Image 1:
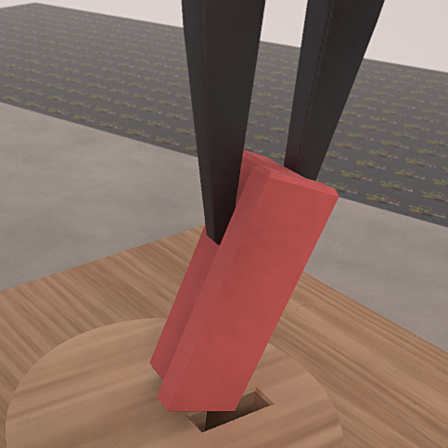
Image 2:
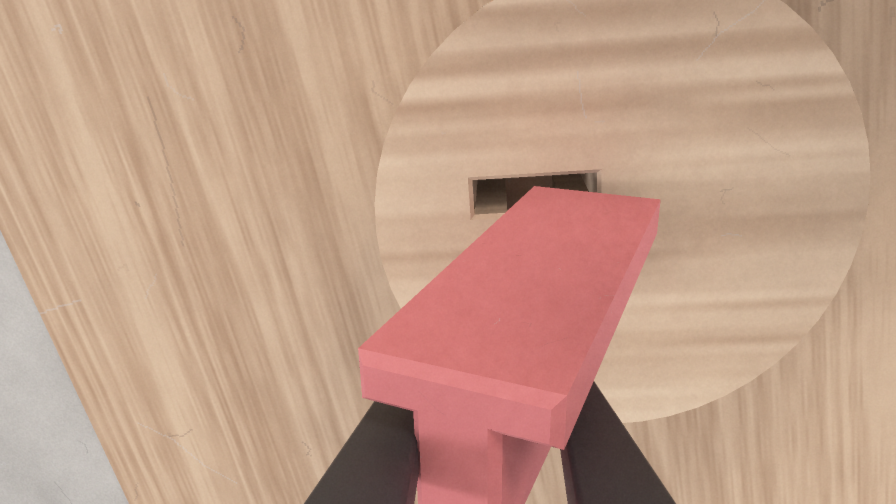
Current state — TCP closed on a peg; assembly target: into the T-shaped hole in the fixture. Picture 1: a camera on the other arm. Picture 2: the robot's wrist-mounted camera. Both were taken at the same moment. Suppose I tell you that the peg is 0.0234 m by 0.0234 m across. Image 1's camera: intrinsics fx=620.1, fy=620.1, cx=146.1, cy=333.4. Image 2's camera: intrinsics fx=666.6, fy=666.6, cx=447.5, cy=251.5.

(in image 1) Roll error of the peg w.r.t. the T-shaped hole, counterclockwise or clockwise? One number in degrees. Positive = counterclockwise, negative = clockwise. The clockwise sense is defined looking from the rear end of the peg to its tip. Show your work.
Across its tip, its midline runs from (150, 388) to (209, 389)
Matched to the T-shaped hole, that would run from (151, 390) to (208, 388)
So it's rolled about 4° clockwise
Answer: -4

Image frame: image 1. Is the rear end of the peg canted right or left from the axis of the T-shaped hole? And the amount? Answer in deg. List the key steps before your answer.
Tip at (180, 389)
50 mm back along its center line: (249, 230)
If it were straight, that would be at (194, 233)
The difference has a component of 55.6 px right
At about 4.04 px/mm, that's 55.6 / 4.04 = 13.8 mm
Its rear end leans asin(13.8 / 50) = 16° that way, so its tip points left
Answer: 16° right

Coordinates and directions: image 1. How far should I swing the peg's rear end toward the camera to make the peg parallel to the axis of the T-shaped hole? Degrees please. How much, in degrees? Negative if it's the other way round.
13

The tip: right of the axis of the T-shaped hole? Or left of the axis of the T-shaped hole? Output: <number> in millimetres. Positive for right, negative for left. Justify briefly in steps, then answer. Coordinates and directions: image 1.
Tip at (180, 389), T-shaped hole at (213, 391)
Gap along the axis ≈ 3.6 mm
Pushed straight in, it lands at (180, 398)
Its miss has a component of 32.5 px left
Scale that way ≈ 3.4 px/mm
Offset = 32.5 / 3.4 = 9.6 mm
Answer: -9.6

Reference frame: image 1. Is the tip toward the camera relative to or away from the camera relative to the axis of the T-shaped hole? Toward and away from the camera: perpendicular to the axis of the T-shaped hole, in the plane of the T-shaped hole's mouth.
Toward
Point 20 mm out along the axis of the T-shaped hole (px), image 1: (220, 337)
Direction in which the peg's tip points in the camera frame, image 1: [-0.33, 0.85, 0.41]
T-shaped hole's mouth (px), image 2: (536, 236)
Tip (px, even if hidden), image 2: (592, 248)
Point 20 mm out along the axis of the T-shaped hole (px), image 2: (543, 275)
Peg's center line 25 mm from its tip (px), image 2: (557, 303)
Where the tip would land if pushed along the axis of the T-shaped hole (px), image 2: (590, 242)

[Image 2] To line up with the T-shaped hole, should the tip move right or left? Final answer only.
Left

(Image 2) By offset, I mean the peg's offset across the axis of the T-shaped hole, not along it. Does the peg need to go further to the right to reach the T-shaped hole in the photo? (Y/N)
N
